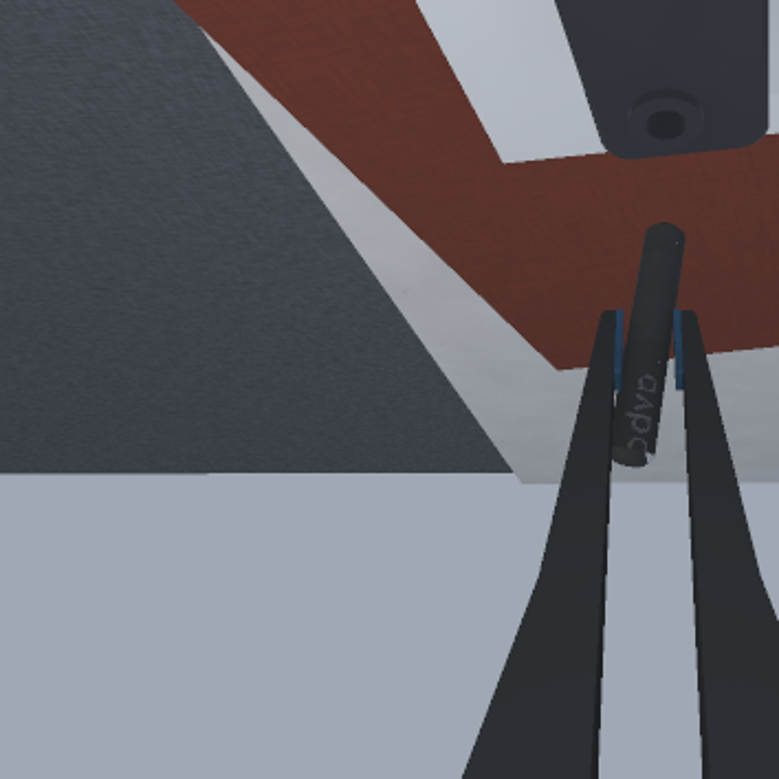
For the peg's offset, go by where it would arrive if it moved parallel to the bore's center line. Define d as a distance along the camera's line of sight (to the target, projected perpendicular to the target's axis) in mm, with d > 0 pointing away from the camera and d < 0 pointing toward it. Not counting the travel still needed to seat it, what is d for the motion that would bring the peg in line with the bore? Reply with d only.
-6.4
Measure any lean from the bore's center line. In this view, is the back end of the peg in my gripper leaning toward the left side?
Yes
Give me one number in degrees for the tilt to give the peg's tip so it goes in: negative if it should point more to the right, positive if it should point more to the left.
+9°
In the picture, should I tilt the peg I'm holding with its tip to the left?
Yes
